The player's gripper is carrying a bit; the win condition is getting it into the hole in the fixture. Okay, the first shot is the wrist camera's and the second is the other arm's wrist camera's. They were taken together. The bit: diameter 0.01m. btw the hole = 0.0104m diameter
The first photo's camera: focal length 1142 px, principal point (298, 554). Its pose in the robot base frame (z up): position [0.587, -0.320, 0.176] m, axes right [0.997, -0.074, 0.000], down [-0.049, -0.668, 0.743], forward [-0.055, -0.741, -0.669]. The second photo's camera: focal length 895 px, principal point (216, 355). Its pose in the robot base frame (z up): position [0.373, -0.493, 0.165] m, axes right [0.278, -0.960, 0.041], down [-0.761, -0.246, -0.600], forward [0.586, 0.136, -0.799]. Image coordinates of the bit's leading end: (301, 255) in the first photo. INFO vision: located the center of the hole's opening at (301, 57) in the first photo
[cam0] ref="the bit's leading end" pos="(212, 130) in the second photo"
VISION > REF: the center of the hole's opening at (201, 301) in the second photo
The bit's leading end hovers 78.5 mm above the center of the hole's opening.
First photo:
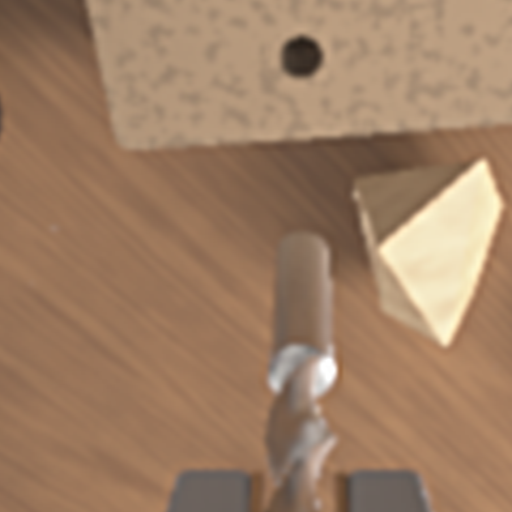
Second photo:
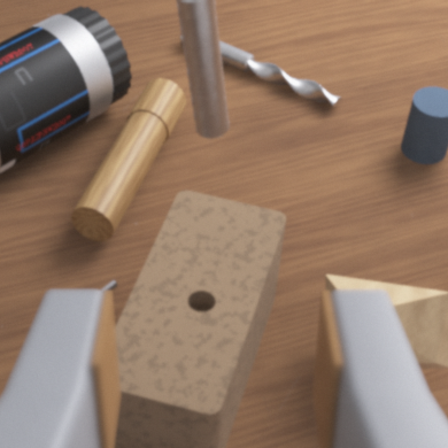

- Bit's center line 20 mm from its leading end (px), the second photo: (205, 71)
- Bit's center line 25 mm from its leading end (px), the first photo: (301, 318)
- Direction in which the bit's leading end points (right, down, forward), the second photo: [0.11, 0.64, 0.77]
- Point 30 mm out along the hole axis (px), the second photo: (204, 243)
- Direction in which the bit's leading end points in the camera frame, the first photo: [0.01, -0.63, 0.78]
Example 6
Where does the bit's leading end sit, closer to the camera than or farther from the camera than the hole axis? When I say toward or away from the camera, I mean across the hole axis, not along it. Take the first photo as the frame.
Farther
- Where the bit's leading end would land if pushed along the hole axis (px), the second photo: (204, 302)
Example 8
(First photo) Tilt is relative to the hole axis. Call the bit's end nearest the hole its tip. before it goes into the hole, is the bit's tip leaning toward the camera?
no
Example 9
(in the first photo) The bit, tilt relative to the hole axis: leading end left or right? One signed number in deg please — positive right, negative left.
0
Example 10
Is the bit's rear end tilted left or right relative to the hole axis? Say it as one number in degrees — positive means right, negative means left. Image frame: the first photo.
0
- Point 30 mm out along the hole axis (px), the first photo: (301, 121)
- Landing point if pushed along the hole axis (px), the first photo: (301, 62)
